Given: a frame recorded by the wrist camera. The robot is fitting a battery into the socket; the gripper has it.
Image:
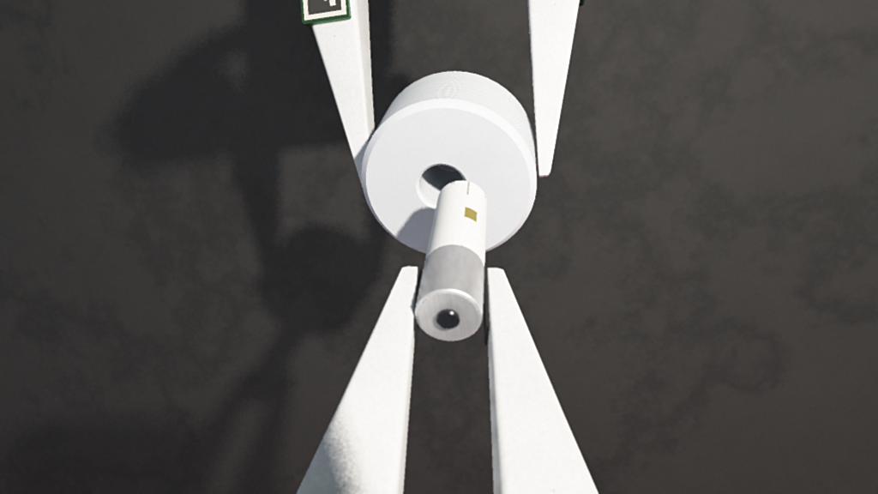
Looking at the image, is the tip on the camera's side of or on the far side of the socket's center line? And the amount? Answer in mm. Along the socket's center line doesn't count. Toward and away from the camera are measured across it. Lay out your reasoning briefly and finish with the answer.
Tip at (462, 202), socket at (441, 187)
Gap along the axis ≈ 14.7 mm
Pushed straight in, it lands at (466, 179)
Its miss has a component of 13.1 px towards the camera
Scale that way ≈ 2.87 px/mm
Offset = 13.1 / 2.87 = 4.6 mm
Answer: Camera's side, 4.6 mm
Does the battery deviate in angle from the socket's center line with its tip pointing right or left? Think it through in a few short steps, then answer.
Tip at (462, 202)
50 mm back along its center line: (448, 317)
If it were straight, that would be at (441, 317)
The difference has a component of 6.4 px right
At about 4.74 px/mm, that's 6.4 / 4.74 = 1.4 mm
Its tail end leans asin(1.4 / 50) = 2° that way, so its tip points left
Answer: Left
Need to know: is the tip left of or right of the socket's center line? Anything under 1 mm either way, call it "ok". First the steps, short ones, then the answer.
Tip at (462, 202), socket at (441, 187)
Gap along the axis ≈ 14.7 mm
Pushed straight in, it lands at (466, 179)
Its miss has a component of 22.1 px right
Scale that way ≈ 3.21 px/mm
Offset = 22.1 / 3.21 = 6.9 mm
Answer: Right
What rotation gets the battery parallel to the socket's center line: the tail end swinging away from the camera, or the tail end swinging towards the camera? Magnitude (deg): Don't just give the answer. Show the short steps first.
If it were straight, the battery would be seen about 29° from end-on
It's seen about 29° from end-on
Its tail end leans 29 - 29 = 0°
Answer: 0°
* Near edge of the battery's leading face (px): (467, 180)
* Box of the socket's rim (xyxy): [418, 166, 465, 208]
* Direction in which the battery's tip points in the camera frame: [0.09, -0.55, 0.83]
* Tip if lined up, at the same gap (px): (435, 210)
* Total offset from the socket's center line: 8.3 mm
